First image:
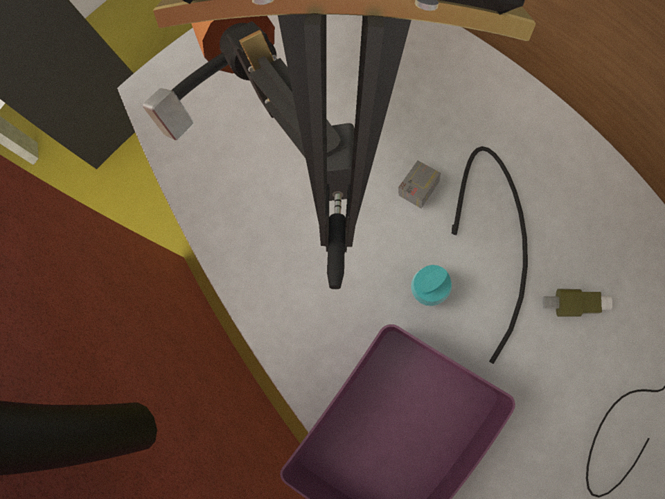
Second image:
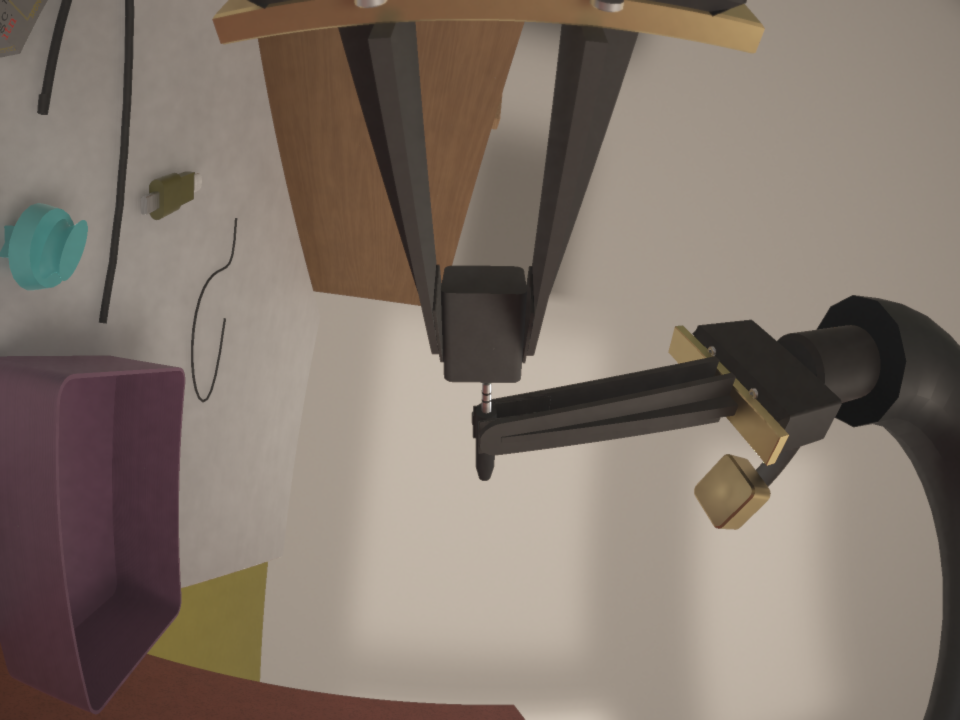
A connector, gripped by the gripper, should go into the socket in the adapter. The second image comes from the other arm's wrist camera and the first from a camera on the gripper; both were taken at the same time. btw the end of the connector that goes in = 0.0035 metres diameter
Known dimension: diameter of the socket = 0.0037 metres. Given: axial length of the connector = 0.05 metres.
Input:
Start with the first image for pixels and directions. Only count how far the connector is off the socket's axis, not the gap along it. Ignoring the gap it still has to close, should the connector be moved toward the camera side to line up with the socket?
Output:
No
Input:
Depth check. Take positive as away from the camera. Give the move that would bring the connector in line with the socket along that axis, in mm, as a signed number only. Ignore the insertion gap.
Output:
+9.4
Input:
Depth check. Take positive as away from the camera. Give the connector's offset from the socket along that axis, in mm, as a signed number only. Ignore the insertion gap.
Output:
-9.4
